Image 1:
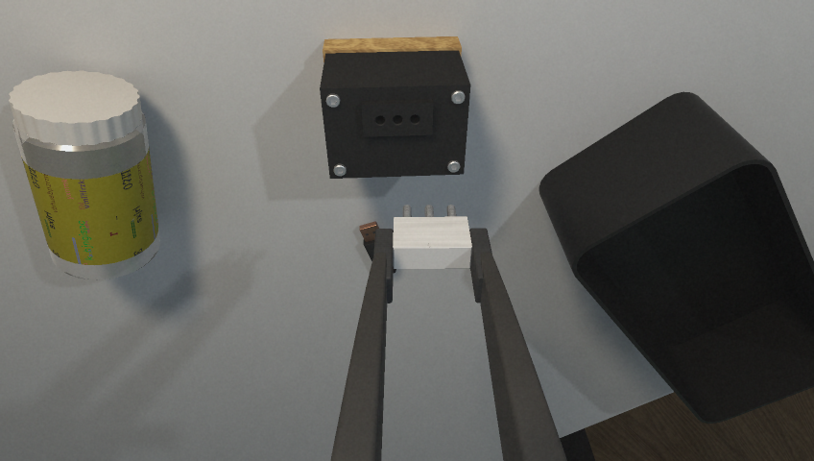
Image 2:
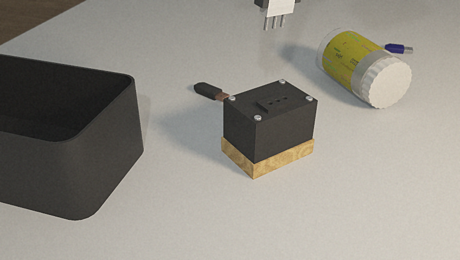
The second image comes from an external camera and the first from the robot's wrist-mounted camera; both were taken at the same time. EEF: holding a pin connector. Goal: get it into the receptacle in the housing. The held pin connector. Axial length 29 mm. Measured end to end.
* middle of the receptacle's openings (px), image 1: [397, 120]
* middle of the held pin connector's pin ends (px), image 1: [429, 208]
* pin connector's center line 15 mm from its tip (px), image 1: [430, 232]
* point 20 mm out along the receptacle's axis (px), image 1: [399, 142]
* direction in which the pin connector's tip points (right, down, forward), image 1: [0.00, -0.58, 0.81]
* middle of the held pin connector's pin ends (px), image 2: [273, 28]
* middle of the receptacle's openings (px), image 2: [277, 100]
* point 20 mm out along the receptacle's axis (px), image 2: [278, 79]
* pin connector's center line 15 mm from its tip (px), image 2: [276, 9]
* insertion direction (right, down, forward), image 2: [-0.01, 0.82, 0.57]
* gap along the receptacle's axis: 66.4 mm
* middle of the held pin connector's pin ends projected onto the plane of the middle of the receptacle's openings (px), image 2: [268, 102]
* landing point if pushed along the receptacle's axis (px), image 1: [416, 121]
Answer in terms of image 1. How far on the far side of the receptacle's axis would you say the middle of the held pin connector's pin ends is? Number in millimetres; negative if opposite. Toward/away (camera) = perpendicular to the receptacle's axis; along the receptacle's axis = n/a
+1.8
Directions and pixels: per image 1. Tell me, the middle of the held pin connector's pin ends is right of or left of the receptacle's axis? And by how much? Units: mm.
right, 8.6 mm
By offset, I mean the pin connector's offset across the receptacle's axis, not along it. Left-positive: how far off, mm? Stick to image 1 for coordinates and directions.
-8.6 mm
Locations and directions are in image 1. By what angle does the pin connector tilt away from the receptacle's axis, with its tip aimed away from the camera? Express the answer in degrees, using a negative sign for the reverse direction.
+4
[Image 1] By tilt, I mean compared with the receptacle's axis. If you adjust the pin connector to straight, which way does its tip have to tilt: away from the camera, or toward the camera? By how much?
Toward the camera, 4 degrees
